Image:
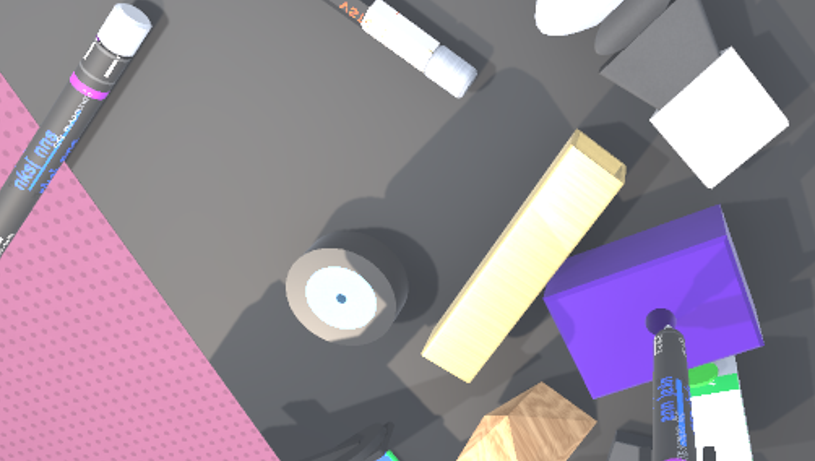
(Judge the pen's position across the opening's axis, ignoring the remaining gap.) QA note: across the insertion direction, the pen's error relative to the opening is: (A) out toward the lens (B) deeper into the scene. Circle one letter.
B

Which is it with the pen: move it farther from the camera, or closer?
Move it closer to the camera, 1.2 mm.

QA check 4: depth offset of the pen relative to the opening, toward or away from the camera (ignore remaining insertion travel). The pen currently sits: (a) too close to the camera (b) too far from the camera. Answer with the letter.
b

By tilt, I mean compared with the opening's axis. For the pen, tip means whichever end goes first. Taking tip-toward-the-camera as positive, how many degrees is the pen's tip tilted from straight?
-9.4 degrees

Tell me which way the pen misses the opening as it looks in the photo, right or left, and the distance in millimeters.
Right, 2.4 millimeters

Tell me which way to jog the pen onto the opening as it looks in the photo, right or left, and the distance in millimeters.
Left, 2.4 millimeters

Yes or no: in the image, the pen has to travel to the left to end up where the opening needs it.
Yes
